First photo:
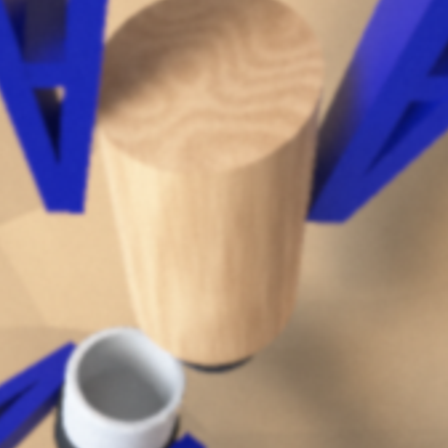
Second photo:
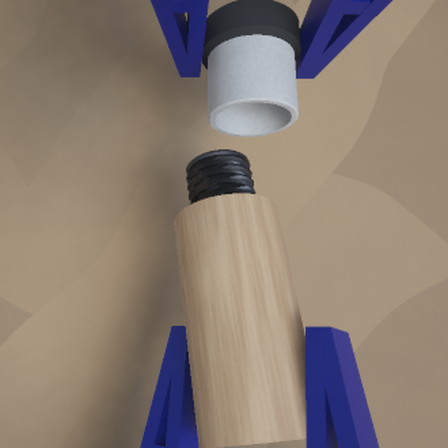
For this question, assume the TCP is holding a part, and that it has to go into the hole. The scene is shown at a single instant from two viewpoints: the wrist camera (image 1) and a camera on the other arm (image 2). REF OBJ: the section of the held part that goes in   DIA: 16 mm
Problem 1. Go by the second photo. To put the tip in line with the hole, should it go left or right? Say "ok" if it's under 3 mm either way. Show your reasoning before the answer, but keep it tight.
Tip at (217, 165), hole at (252, 120)
Gap along the axis ≈ 6.1 mm
Pushed straight in, it lands at (216, 142)
Its miss has a component of 36.4 px left
Scale that way ≈ 4.3 px/mm
Offset = 36.4 / 4.3 = 8.5 mm
Answer: Right
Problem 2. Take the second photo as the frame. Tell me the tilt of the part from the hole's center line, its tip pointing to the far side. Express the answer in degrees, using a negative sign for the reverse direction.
+10
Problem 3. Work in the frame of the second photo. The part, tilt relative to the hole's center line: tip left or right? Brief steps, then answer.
Tip at (217, 165)
50 mm back along its center line: (252, 384)
If it were straight, that would be at (220, 385)
The difference has a component of 32.8 px right
At about 4.91 px/mm, that's 32.8 / 4.91 = 6.7 mm
Its rear end leans asin(6.7 / 50) = 8° that way, so its tip points left
Answer: Left
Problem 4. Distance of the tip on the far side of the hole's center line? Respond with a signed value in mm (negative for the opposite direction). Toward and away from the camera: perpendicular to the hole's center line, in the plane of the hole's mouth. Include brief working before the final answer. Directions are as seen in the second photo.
The second photo: tip at (217, 165), hole at (252, 120)
The first photo: tip at (214, 331), hole at (126, 376)
Let g be the gap along the axis, d the offset away from the second photo's camera, and s the offset to the right in the second photo
s ≈ -8.5 mm
In the second photo it looks 10.4 mm out along the axis: 0.91 g + 0.42 d + 0.02 s = 10.4
In the first photo it looks 10.1 mm out along the axis: 0.48 g + 0.82 d + 0.31 s = 10.1
Solving: g = 6.1 mm, d = 12.0 mm
Answer: +12.0
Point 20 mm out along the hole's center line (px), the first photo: (141, 313)
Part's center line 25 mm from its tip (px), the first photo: (211, 252)
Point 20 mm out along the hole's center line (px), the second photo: (255, 207)
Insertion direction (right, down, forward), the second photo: [0.02, -0.96, 0.28]
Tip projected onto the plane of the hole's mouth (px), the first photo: (207, 350)
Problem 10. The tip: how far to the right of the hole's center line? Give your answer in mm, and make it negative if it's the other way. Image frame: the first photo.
+11.5
